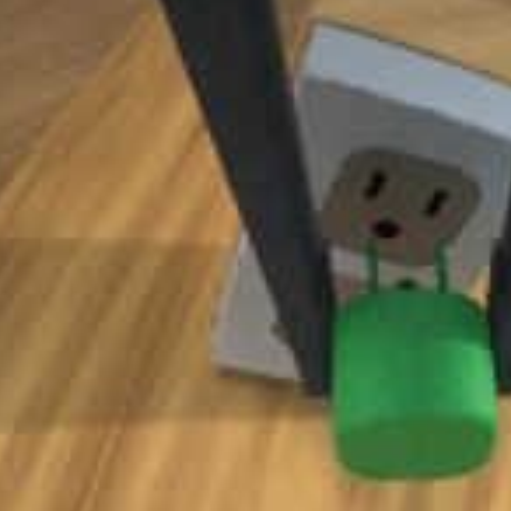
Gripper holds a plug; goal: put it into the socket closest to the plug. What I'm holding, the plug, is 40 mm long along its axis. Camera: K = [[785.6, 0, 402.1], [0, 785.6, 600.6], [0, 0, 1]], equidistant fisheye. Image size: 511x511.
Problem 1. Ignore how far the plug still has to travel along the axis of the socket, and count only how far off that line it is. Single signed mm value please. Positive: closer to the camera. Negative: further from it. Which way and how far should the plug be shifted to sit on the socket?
2.2
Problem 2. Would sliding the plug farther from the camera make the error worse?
Yes
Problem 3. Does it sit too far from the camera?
Yes.
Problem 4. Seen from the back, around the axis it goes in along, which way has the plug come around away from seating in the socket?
Counterclockwise
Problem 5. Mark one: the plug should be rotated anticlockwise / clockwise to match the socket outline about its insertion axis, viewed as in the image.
clockwise
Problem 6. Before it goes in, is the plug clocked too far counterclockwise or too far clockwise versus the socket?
counterclockwise
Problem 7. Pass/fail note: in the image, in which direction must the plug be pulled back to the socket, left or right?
Left
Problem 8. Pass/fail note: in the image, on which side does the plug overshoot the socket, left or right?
Right
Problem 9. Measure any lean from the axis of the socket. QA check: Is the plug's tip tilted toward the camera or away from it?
The tip is tilted 6° toward the camera.
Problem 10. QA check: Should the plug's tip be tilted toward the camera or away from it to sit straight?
The tip should be tilted 6° away from the camera.
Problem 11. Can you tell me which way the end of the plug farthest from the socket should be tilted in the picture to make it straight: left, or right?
Left
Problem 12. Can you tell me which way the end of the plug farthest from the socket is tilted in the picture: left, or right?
Right
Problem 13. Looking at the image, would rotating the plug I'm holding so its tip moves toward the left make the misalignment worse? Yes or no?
Yes
